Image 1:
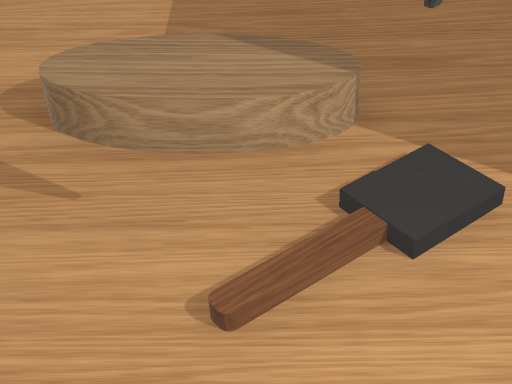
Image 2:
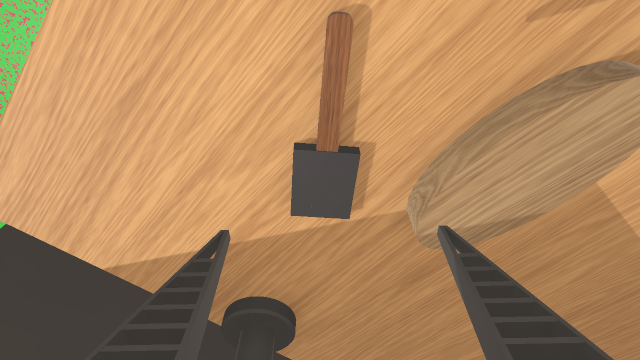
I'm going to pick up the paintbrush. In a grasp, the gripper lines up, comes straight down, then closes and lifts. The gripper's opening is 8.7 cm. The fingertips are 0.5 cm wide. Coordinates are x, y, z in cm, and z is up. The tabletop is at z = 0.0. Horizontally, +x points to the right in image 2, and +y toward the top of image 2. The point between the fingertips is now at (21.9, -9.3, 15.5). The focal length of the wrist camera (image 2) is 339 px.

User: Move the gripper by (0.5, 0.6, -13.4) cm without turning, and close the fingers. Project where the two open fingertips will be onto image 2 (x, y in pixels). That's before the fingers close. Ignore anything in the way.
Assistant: (274, 105) and (391, 102)

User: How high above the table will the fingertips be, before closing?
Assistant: 2.1 cm

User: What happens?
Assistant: The fingers miss it, and close on air.
